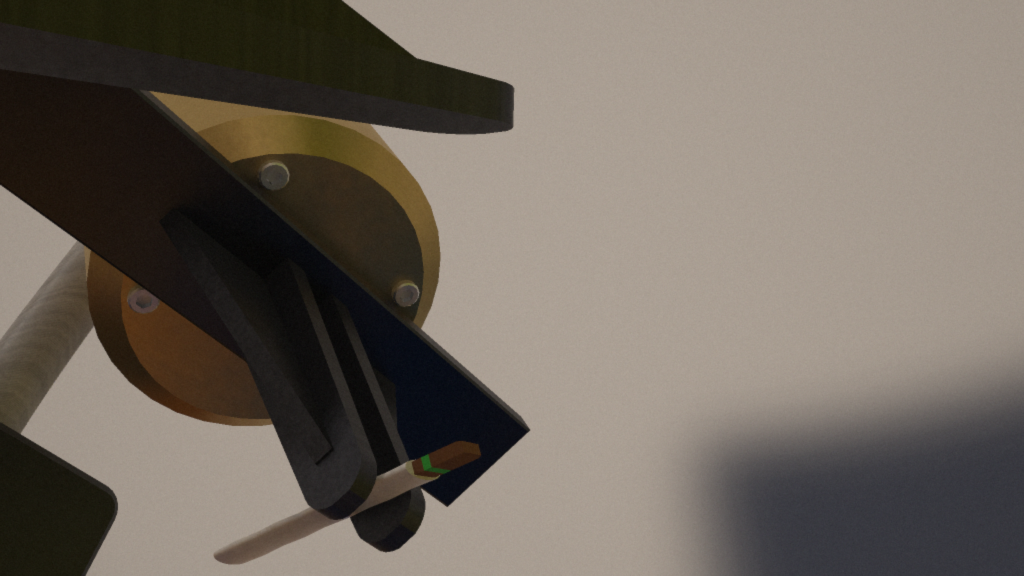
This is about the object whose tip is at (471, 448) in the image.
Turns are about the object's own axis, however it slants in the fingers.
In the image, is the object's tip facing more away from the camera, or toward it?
Toward

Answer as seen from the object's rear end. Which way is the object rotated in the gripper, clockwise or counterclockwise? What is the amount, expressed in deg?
Clockwise, 24 degrees
